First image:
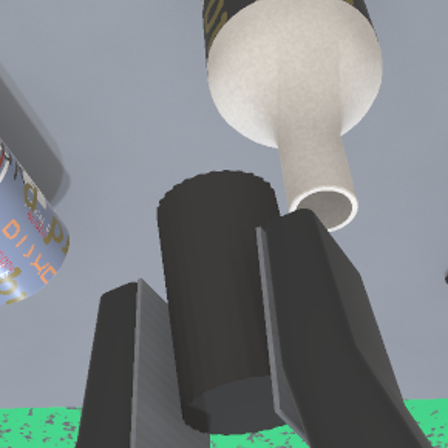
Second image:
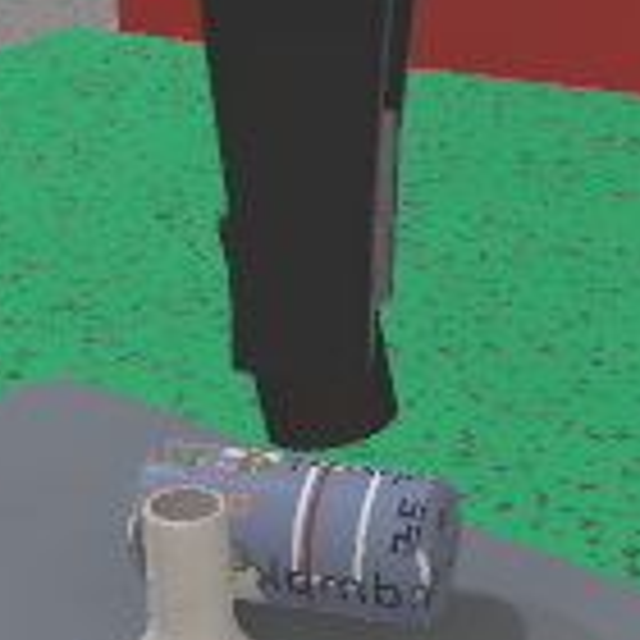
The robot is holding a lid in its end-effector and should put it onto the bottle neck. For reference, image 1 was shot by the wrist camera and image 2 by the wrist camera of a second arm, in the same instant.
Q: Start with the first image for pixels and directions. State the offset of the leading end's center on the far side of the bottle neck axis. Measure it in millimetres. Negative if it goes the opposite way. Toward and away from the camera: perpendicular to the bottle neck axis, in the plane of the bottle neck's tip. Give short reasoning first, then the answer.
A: The first image: leading end at (216,206), bottle neck at (323,210)
The second image: leading end at (332,421), bottle neck at (185,505)
Let g be the gap along the axis, d the offset away from the first image's camera, and s the offset to the right in the first image
s ≈ -17.1 mm
In the first image it looks -3.6 mm out along the axis: 0.74 g + 0.67 d + 0.05 s = -3.6
In the second image it looks 21.2 mm across the axis (right is positive): -0.81 d - 0.58 s = 21.2
Solving: g = 8.9 mm, d = -13.9 mm
Final answer: -13.9
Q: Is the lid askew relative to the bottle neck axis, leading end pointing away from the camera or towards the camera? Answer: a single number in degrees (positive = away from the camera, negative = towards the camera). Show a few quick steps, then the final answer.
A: If it were straight, the lid would be seen about 47° from end-on
It's seen about 56° from end-on
Its tail end leans 56 - 47 = 9° away from the camera, so its leading end points towards the camera
Final answer: -9
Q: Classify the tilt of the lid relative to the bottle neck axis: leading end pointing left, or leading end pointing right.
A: Left
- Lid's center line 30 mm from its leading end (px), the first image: (251,396)
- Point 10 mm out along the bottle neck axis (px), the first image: (333,256)
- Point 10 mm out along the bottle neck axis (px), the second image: (181,440)
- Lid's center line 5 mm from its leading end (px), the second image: (325,389)
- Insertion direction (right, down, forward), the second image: [0.05, 0.90, 0.44]
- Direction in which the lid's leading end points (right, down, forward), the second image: [0.23, 0.89, 0.40]
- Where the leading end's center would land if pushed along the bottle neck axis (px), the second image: (333,477)
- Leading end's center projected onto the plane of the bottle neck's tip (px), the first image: (213,167)
